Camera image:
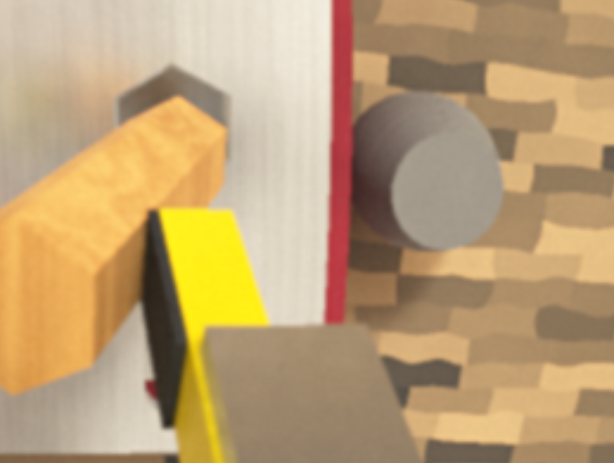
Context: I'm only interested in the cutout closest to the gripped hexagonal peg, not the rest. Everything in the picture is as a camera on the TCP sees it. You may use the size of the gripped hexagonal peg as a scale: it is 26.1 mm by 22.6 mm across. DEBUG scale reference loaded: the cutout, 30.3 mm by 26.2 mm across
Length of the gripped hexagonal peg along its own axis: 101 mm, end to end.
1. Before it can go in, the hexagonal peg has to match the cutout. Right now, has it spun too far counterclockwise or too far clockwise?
clockwise
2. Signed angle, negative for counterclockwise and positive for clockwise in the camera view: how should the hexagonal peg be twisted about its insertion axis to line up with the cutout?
-3°
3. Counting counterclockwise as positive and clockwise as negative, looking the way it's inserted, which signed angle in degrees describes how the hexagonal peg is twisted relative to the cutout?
-3°
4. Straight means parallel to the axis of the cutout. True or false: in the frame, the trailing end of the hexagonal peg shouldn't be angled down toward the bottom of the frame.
True
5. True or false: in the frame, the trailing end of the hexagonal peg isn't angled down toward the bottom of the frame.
False
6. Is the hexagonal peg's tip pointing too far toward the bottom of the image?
No
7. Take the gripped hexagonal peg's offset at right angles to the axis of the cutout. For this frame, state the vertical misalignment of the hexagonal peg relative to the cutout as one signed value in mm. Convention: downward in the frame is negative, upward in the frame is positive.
-2.8 mm
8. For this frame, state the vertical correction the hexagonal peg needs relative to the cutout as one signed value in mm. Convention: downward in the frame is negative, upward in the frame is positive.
+2.8 mm
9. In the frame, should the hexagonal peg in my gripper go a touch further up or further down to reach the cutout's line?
up
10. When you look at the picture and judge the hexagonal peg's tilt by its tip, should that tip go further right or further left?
The tip should go further left.
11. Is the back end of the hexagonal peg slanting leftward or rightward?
It slants leftward.
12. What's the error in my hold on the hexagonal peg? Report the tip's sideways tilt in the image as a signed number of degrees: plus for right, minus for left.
15°
